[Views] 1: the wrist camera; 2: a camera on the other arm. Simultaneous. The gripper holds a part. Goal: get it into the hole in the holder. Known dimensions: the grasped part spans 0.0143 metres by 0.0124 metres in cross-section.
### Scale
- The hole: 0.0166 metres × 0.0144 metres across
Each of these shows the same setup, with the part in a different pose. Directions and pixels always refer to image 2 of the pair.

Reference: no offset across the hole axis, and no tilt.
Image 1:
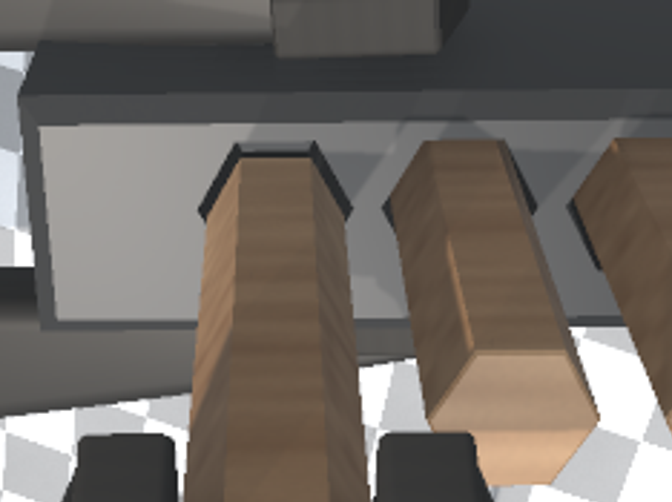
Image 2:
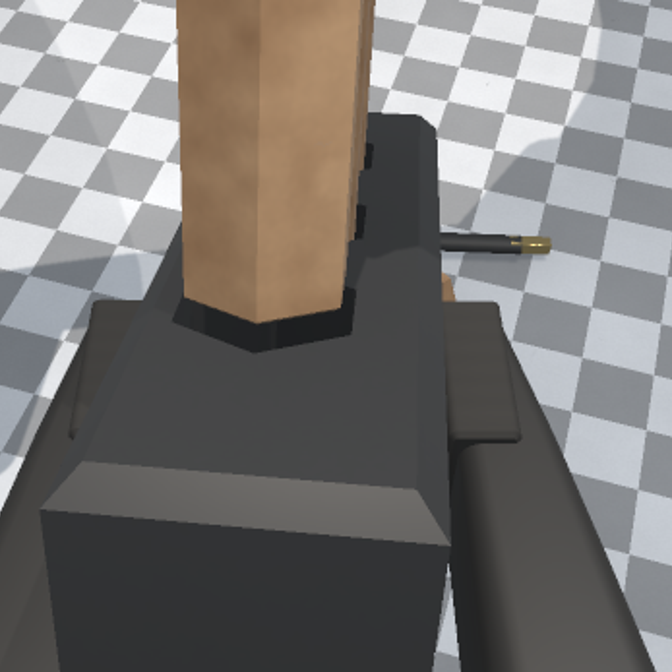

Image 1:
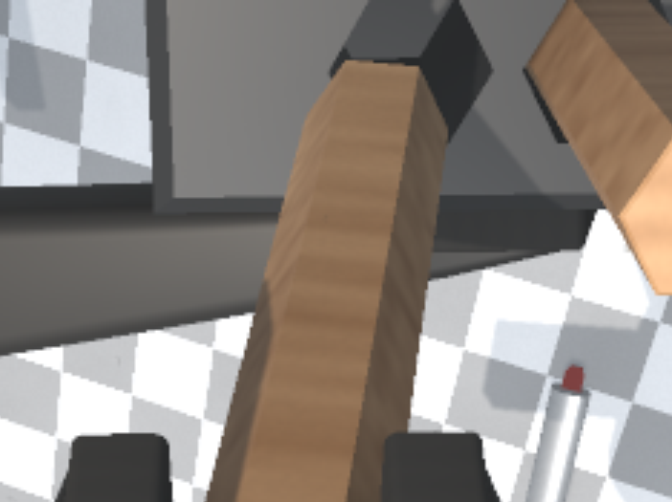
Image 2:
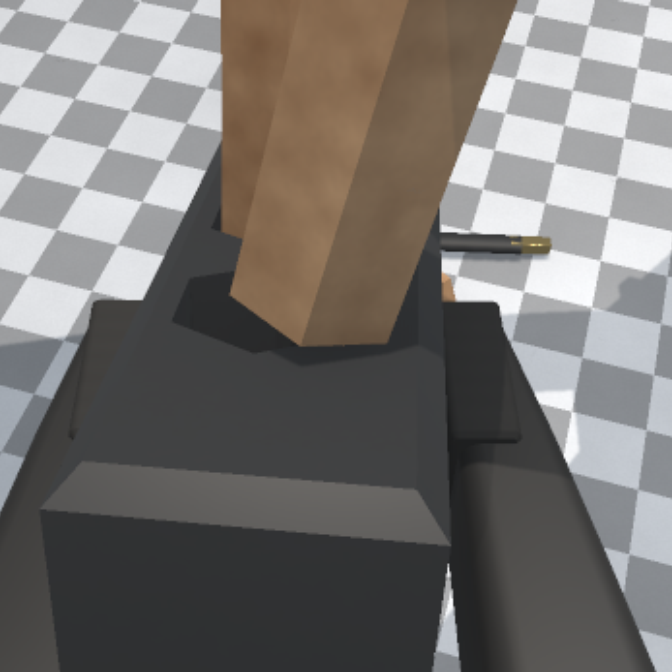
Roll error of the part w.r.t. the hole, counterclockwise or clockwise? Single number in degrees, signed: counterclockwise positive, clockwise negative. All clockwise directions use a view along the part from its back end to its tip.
-3
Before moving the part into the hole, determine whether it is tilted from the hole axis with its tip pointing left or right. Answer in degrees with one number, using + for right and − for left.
-12
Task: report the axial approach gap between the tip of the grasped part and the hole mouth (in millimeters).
2.7

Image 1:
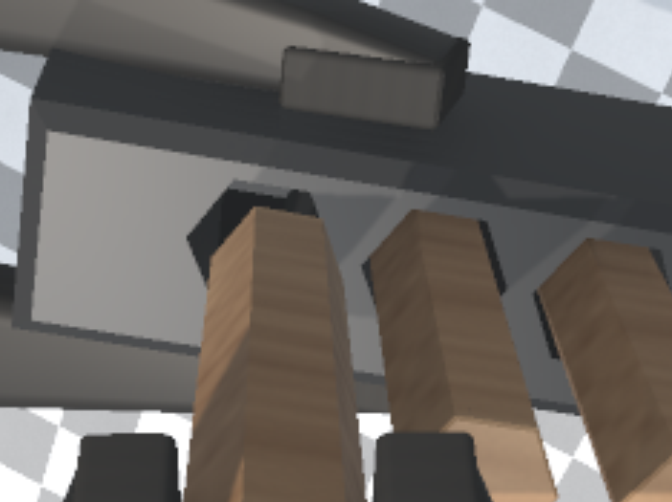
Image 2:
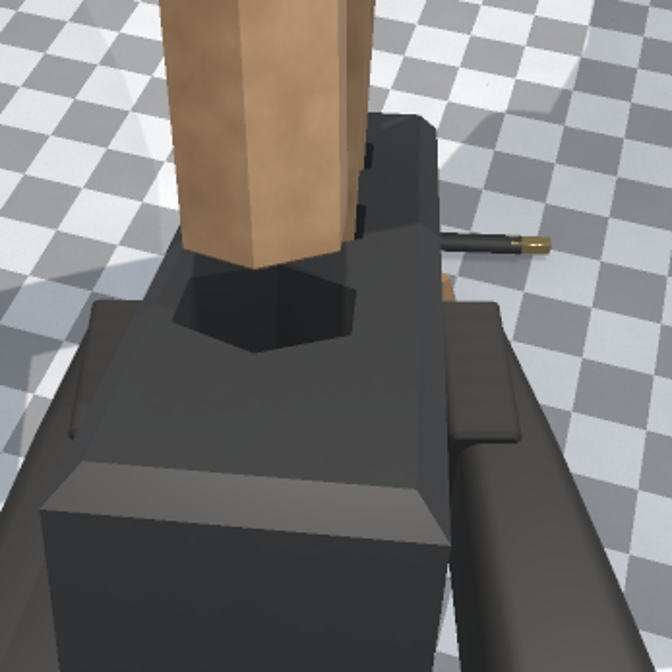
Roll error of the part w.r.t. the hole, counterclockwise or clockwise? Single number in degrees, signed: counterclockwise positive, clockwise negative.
-1
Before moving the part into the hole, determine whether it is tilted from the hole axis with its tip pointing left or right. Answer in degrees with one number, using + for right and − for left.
4
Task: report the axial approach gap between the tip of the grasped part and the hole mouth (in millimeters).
5.4

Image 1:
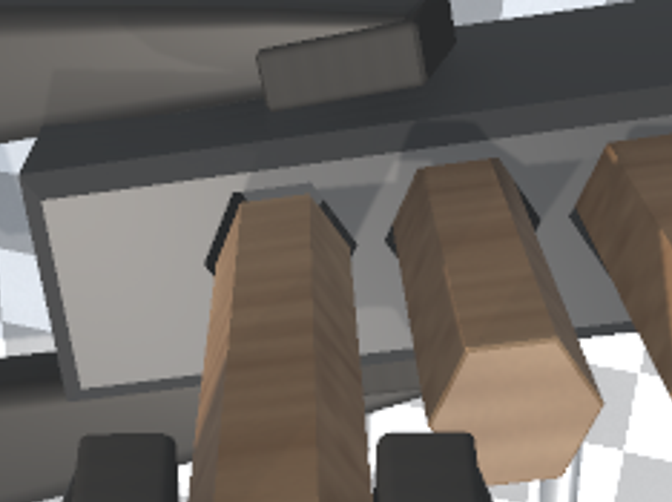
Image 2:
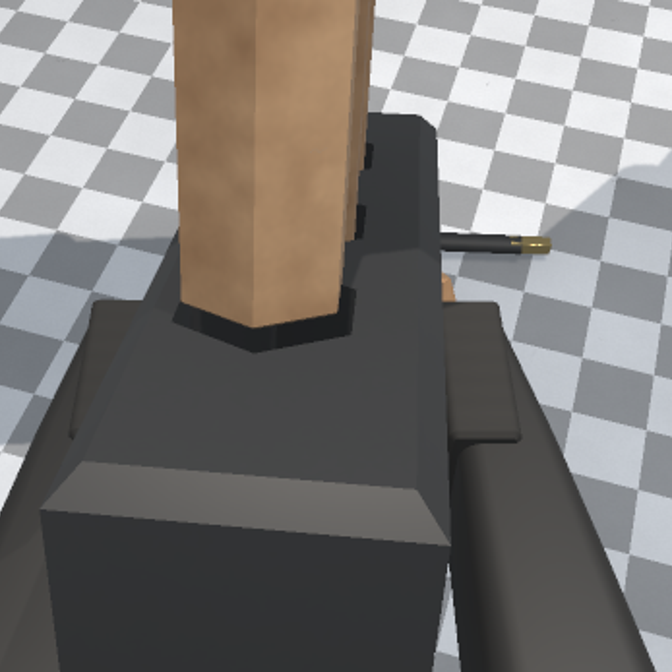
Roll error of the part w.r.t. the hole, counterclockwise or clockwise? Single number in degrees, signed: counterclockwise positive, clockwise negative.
0
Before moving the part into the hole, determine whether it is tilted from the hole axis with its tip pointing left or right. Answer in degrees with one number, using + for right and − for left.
0
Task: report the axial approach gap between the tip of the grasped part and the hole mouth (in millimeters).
1.1

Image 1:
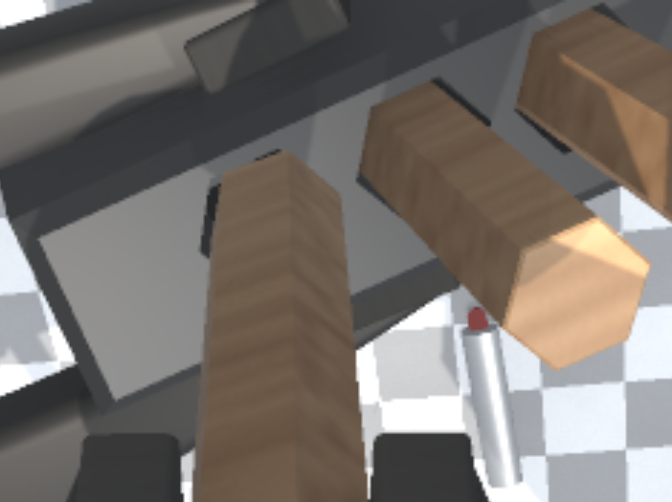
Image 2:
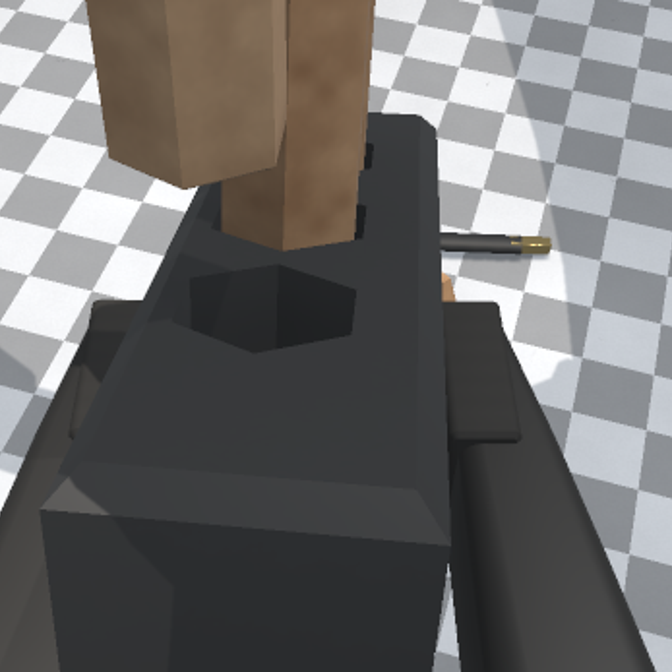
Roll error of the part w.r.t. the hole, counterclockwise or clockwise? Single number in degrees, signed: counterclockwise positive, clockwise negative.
-1
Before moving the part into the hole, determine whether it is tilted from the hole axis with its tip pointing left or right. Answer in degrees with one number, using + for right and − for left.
3
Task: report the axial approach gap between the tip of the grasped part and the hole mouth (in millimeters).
13.4
